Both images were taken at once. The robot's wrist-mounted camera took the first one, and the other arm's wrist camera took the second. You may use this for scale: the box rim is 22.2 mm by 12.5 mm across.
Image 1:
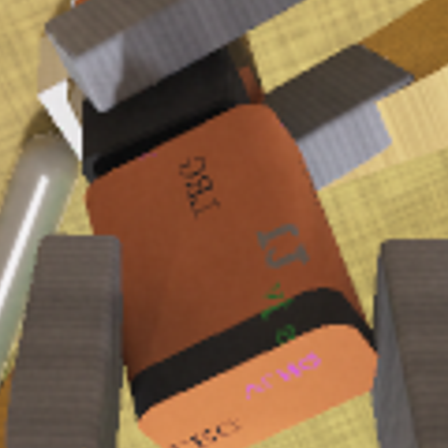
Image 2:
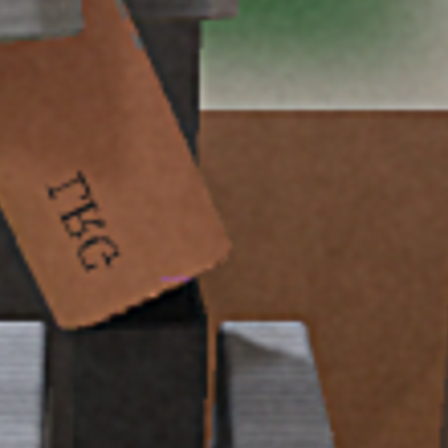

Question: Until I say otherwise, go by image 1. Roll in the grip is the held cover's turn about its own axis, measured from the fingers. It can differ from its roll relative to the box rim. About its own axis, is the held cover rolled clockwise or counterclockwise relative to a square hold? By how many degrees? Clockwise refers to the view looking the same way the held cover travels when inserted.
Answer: Counterclockwise, 26 deg

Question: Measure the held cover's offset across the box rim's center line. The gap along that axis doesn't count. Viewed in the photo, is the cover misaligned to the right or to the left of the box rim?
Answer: Right

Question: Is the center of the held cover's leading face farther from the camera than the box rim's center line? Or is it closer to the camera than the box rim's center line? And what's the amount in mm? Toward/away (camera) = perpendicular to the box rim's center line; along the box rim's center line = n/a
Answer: 0 mm

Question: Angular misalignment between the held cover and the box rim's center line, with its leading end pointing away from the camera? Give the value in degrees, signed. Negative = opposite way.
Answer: -23

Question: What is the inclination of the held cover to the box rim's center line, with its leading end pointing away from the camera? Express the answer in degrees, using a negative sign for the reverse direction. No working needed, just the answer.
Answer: -23

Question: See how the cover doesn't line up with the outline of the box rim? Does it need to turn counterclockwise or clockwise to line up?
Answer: clockwise

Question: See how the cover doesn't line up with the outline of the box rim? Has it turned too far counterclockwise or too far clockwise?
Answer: counterclockwise

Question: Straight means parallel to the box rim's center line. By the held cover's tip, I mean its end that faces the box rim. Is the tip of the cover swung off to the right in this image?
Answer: No.

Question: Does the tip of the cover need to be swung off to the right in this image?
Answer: Yes.

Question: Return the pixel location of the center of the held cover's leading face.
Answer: (194, 176)

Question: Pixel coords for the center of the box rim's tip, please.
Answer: (174, 167)

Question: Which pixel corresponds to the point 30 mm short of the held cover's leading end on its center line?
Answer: (256, 373)

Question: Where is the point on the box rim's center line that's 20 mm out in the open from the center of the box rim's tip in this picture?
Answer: (183, 243)

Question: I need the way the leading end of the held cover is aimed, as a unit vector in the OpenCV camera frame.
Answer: [-0.23, -0.72, 0.65]

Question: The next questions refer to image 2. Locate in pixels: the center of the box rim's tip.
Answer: (135, 290)

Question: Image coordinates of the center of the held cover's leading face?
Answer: (132, 260)

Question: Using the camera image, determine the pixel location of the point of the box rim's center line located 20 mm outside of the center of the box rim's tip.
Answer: (138, 84)

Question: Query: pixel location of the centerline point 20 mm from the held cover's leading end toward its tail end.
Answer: (42, 68)

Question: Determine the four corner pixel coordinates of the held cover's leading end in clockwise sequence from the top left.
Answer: (42, 262), (189, 193), (240, 257), (62, 340)

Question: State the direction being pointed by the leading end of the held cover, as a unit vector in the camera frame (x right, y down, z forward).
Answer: [0.42, 0.87, 0.26]

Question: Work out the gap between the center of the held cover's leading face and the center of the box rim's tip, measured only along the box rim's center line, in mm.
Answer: 4 mm

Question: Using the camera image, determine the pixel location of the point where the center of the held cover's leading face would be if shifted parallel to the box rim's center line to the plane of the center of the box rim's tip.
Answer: (131, 298)

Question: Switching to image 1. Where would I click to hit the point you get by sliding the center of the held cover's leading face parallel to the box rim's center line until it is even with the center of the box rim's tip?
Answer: (192, 163)

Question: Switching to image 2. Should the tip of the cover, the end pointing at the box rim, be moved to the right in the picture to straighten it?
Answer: No

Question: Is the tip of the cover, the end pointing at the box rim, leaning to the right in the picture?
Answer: Yes
